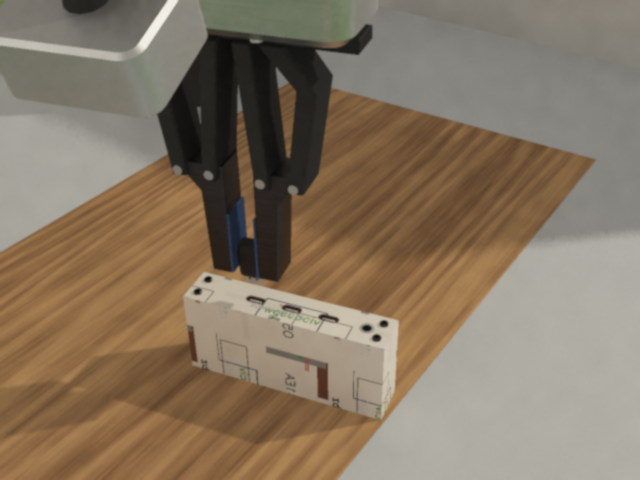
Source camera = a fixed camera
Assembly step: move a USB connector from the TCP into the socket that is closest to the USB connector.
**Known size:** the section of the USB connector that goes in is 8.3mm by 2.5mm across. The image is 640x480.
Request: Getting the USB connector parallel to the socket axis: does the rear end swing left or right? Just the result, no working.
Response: right
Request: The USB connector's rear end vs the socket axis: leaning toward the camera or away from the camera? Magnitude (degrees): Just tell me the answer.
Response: 7.8° toward
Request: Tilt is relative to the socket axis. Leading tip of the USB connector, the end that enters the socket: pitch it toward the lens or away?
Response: Toward the lens
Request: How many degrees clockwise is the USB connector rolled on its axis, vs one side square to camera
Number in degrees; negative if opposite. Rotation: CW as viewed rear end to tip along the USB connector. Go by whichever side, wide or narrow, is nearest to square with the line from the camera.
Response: 29.1
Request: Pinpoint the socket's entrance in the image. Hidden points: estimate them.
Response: (255, 299)
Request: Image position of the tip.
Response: (255, 282)
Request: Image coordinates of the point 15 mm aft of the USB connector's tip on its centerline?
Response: (251, 260)
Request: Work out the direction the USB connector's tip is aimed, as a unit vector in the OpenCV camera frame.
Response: [0.06, 0.73, 0.68]
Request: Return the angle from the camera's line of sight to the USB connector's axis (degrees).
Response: 44.7
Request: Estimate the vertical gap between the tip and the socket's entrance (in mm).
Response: 11
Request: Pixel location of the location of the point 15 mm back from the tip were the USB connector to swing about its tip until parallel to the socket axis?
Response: (253, 257)
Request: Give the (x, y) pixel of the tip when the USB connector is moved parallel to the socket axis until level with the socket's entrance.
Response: (256, 299)
